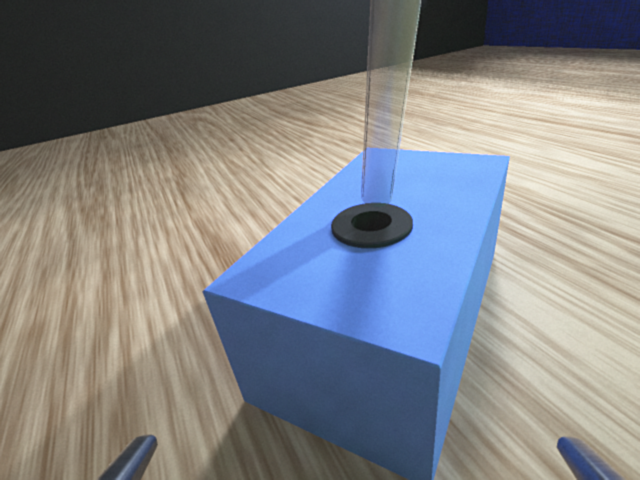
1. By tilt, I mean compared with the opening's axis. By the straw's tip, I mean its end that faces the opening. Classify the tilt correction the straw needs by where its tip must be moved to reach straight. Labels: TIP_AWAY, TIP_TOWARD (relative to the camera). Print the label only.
TIP_TOWARD
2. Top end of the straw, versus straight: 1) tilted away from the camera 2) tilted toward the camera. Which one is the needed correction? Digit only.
1
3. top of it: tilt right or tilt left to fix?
left
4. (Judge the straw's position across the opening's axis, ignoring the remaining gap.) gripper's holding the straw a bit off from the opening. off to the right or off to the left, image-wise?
to the right
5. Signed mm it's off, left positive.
-2.0 mm
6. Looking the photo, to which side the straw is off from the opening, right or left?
Right
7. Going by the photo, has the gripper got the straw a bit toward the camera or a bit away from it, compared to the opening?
A bit away from the camera, 7.8 mm.
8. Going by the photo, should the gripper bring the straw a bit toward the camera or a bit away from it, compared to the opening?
A bit toward the camera, 7.8 mm.
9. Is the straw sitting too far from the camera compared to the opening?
Yes
